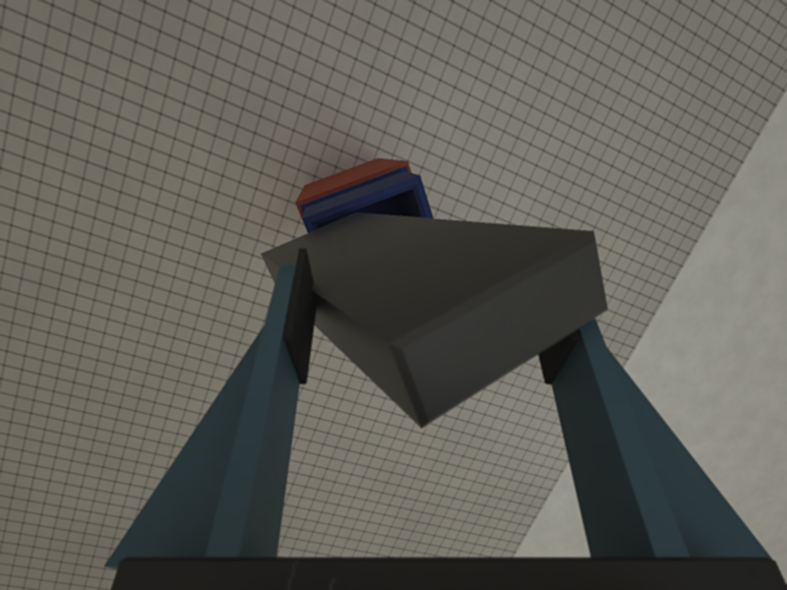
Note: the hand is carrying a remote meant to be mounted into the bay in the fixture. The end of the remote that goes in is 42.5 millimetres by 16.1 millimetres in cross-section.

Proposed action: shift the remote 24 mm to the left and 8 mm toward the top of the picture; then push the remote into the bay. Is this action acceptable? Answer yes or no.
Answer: No. That move goes the wrong way. Swing the remote's back end 16.2 degrees to the left and 5.1 degrees toward the bottom of the picture, pivoting on its tip. Shift the remote 24 mm to the right and 8 mm toward the top of the picture. Then guide it straight in.
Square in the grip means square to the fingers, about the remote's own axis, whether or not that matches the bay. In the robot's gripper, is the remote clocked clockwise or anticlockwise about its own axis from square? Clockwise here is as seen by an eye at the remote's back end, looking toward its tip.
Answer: anticlockwise
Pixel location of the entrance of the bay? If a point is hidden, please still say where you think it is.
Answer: (372, 226)
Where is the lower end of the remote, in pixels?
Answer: (316, 250)
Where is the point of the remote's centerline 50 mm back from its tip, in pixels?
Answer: (359, 266)
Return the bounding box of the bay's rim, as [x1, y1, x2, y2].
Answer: [316, 189, 425, 263]
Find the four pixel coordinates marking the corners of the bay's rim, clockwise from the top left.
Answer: (316, 225), (413, 189), (425, 227), (331, 263)
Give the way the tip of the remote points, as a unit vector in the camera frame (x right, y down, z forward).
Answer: [-0.42, -0.20, 0.89]
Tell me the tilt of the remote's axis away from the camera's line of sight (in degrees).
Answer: 16.3 degrees
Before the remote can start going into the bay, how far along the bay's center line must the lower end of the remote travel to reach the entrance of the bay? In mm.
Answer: Can't tell exactly when looking along the axis: roughly 0 to 18 mm. A look from the side would help.
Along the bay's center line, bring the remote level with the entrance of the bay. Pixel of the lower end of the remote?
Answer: (316, 246)
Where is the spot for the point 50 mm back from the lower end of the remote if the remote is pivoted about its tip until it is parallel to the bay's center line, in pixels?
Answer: (314, 284)
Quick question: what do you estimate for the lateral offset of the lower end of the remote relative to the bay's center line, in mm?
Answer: 25 mm
